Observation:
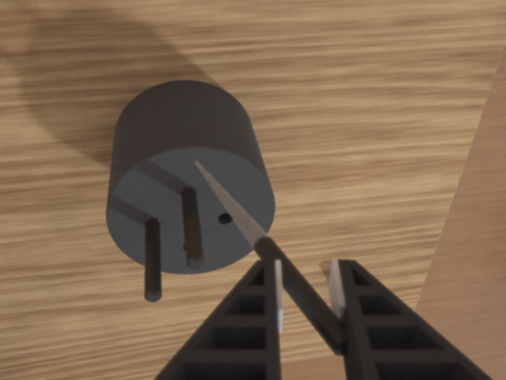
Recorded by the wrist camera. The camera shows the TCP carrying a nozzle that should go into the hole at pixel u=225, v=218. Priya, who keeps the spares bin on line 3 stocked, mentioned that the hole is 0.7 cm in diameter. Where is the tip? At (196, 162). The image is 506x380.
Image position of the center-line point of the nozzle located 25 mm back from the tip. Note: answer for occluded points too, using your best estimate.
(225, 198)

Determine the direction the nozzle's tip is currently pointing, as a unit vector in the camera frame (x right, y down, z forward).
[-0.49, -0.55, 0.68]

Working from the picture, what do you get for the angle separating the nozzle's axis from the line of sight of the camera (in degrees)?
41

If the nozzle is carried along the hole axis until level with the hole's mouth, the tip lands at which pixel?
(193, 141)

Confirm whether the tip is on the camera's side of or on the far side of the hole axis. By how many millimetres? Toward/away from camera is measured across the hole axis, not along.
44 mm to the camera's side

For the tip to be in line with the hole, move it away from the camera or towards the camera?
away

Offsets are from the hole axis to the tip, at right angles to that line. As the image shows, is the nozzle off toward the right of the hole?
No

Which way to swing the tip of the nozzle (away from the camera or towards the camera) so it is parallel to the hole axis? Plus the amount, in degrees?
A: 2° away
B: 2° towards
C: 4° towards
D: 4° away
A

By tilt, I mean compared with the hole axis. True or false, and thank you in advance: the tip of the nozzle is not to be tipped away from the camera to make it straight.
False

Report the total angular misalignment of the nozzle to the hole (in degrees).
20
